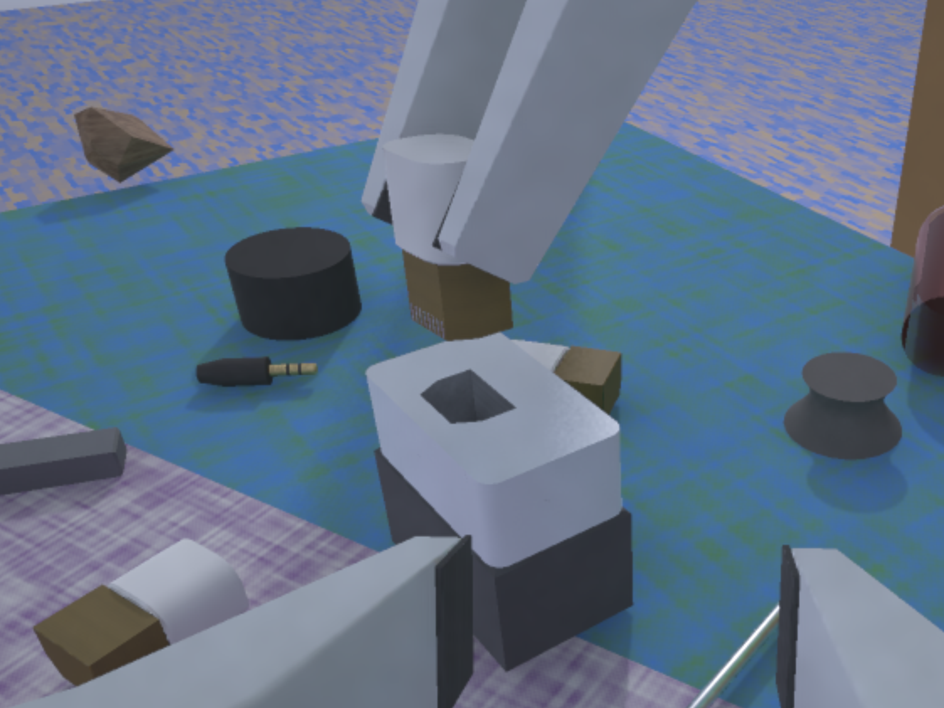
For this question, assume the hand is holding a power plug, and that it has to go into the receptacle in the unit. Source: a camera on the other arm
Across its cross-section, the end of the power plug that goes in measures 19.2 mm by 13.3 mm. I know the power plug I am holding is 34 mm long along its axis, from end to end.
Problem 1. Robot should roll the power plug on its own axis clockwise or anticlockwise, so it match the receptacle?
clockwise
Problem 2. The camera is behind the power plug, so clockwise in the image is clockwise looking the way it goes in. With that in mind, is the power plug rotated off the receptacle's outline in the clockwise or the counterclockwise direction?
It's rotated off in the counterclockwise direction.
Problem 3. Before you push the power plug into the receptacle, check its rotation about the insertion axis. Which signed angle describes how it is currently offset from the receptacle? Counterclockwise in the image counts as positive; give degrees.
+3.2°
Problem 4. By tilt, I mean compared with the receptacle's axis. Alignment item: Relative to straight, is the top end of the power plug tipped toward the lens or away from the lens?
The top end is tipped 5.3° away from the lens.
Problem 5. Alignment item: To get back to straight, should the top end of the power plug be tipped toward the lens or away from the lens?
The top end should be tipped 5.3° toward the lens.
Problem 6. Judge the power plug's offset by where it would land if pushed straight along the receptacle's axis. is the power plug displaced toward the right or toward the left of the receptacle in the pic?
toward the right
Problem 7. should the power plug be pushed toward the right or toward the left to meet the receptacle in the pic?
toward the left
